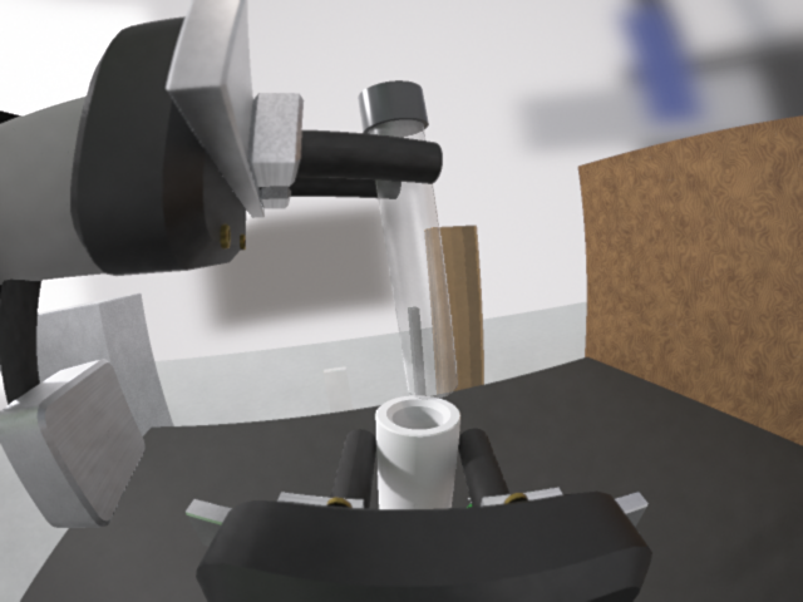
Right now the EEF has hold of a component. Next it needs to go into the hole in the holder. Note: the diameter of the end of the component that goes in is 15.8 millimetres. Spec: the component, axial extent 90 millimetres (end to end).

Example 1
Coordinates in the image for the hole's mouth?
x=418, y=413
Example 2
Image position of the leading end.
x=433, y=388
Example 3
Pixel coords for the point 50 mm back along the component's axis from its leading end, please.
x=410, y=226
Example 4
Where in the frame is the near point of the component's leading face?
x=433, y=399
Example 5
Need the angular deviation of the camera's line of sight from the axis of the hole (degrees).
61°
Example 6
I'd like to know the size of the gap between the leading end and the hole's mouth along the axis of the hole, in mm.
8 mm
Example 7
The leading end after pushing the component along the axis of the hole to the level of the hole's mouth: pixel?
x=432, y=410
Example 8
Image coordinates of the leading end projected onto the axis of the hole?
x=418, y=391
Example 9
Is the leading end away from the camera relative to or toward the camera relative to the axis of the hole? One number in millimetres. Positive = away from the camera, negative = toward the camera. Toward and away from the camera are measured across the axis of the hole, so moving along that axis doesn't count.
2
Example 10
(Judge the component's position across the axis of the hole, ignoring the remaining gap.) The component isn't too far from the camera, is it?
Yes, it is.
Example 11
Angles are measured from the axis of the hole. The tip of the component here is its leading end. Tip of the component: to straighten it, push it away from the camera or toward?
Toward
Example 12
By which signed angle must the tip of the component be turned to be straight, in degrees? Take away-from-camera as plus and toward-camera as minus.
-3°
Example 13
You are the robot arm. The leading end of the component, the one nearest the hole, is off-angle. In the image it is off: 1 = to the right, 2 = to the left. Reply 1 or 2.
1
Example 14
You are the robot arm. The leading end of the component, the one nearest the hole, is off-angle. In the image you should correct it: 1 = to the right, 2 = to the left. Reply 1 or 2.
2
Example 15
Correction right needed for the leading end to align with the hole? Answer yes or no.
No
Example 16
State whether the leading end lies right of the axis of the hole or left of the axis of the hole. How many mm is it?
Right, 4 mm
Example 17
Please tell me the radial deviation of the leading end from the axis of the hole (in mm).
5 mm
